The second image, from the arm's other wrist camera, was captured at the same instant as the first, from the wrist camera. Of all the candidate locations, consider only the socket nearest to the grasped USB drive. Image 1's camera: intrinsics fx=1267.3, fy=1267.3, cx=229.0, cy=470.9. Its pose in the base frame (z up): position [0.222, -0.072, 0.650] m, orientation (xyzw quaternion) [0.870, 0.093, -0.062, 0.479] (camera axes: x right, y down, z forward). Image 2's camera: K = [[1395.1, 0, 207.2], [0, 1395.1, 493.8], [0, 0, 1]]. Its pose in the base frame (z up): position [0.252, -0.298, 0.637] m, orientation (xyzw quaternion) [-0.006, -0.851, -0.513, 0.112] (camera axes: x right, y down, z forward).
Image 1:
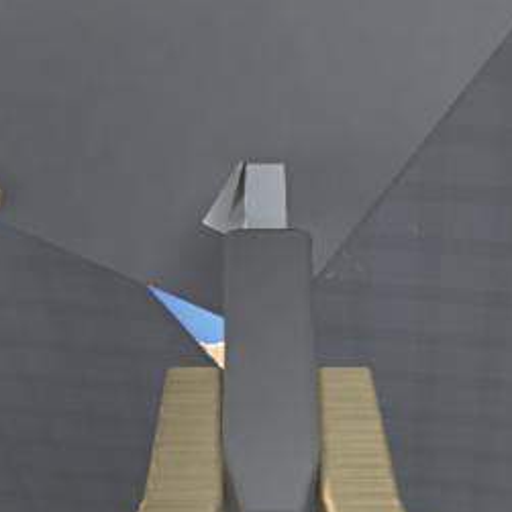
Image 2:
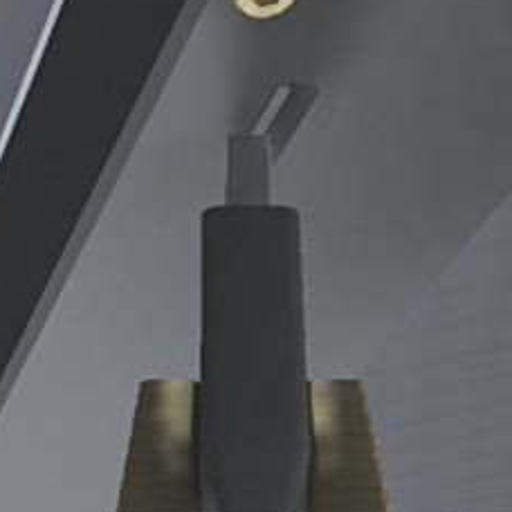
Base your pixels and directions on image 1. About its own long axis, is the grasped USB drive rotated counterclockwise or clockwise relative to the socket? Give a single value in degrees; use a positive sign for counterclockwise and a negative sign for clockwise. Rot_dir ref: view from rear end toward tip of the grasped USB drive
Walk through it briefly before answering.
Across its tip, its midline runs from [245, 197] to [282, 197]
Matched to the socket, that would run from [247, 192] to [281, 202]
So it's rolled about 23° counterclockwise
Answer: +23
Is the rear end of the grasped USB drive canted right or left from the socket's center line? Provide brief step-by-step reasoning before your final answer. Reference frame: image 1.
Tip at [264, 197]
30 mm back along its center line: [268, 407]
If it were straight, that would be at [213, 395]
The difference has a component of 56.0 px right
At about 9.25 px/mm, that's 56.0 / 9.25 = 6.1 mm
Its rear end leans asin(6.1 / 30) = 12° that way, so its tip points left
Answer: Right
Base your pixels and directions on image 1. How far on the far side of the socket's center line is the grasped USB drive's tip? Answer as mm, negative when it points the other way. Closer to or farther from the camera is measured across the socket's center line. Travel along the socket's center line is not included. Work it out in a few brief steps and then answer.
Image 1: tip at [264, 197], socket at [239, 201]
Image 2: tip at [246, 173], socket at [274, 126]
Let g be the gap along the axis, d the offset away from image 1's camera, and s the offset to the right in image 1
s ≈ 2.8 mm
In image 1 it looks -1.2 mm out along the axis: 0.72 g + 0.69 d - 0.01 s = -1.2
In image 2 it looks 3.7 mm out along the axis: 0.76 g - 0.59 d - 0.25 s = 3.7
Solving: g = 2.5 mm, d = -4.3 mm
Answer: -4.3
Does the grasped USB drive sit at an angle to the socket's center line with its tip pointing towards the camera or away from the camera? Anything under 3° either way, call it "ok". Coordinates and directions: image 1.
ok
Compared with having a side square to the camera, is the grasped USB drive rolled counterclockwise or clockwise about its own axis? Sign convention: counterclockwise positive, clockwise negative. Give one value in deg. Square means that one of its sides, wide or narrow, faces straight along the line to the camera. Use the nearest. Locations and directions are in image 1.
-2
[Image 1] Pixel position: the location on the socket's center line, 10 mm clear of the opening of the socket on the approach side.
[223, 260]
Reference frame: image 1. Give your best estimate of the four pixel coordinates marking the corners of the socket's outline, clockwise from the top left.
[240, 160], [279, 178], [238, 239], [201, 223]
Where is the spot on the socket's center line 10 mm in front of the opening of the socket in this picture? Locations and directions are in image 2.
[296, 200]
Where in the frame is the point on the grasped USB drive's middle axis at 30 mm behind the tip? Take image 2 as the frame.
[251, 406]
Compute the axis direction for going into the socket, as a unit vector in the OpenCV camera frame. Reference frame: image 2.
[-0.20, -0.87, 0.45]
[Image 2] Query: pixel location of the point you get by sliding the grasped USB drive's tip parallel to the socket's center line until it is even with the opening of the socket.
[241, 155]
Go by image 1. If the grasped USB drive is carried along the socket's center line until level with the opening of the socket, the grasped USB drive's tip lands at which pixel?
[268, 183]
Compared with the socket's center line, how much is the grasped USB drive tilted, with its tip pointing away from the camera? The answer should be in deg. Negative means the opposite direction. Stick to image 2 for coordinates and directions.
+5
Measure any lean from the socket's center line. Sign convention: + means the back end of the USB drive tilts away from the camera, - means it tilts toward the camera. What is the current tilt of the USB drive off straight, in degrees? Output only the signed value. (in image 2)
-5
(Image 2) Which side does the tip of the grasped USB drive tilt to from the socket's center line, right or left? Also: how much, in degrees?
Right, 10°
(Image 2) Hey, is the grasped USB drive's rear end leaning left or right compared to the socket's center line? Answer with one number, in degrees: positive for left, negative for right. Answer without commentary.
+10
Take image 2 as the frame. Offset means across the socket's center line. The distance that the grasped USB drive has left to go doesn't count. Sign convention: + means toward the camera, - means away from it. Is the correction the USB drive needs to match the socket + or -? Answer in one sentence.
The correction is +.
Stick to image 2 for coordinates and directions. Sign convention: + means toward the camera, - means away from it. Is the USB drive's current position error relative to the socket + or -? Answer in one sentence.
The error is -.
